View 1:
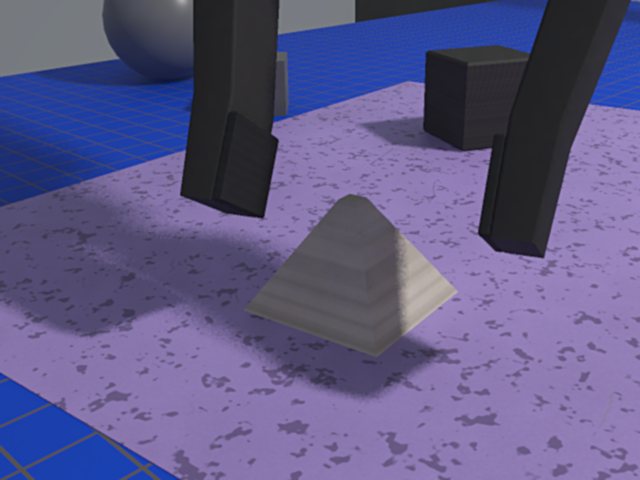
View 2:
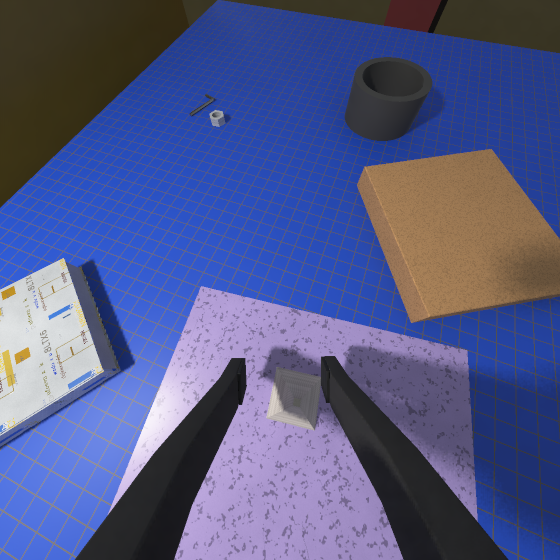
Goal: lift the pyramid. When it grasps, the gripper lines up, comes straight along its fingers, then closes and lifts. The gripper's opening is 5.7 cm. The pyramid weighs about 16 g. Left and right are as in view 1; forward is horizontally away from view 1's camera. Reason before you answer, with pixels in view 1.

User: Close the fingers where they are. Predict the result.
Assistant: Open fingertips: (243, 210) and (486, 244)
Their height above the table: 3.0 cm
Way in: clear.
Between the pads: nothing. They close 0.4 cm to the side of it.
Answer: The fingers miss it, and close on air.
